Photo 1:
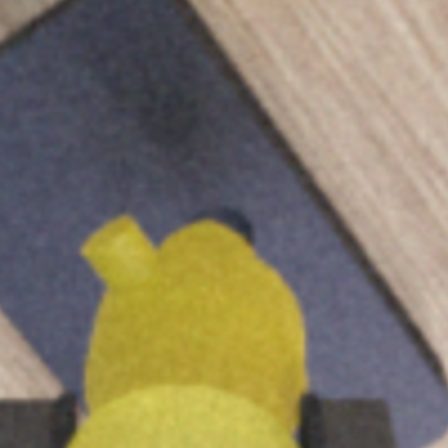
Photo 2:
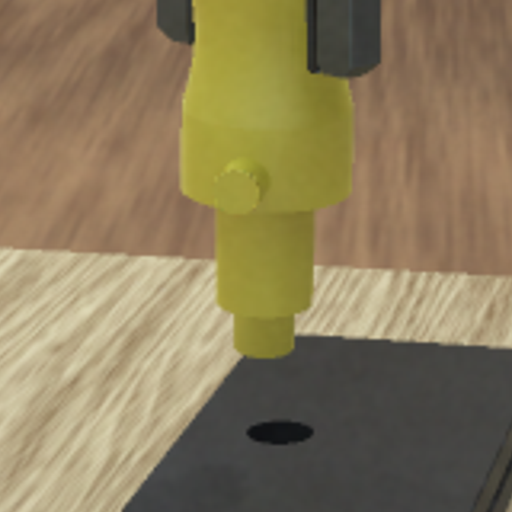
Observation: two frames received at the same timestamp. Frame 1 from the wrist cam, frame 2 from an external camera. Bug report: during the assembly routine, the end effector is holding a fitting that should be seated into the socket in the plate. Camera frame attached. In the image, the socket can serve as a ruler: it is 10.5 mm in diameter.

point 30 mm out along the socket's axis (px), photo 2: (278, 246)
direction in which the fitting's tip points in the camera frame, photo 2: [-0.03, 0.96, 0.28]
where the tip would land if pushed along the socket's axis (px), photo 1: (207, 209)
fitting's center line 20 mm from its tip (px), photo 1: (201, 316)
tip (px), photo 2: (263, 348)
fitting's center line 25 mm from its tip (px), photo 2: (266, 190)
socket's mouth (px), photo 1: (218, 238)
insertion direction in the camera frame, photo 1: [0.01, -0.40, 0.92]
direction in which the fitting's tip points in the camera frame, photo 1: [0.05, -0.39, 0.92]
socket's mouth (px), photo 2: (280, 432)
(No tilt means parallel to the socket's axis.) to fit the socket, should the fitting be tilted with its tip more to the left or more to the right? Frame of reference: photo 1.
left
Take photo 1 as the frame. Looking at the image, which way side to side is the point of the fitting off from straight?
Right
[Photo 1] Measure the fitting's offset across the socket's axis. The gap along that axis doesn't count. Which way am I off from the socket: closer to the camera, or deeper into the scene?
Closer to the camera.
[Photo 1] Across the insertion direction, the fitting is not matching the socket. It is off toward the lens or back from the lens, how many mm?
Toward the lens, 4.7 mm.
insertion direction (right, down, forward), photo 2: [0.00, 0.97, 0.25]
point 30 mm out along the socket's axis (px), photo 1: (219, 331)
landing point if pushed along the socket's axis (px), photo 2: (264, 442)
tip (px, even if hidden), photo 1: (207, 251)
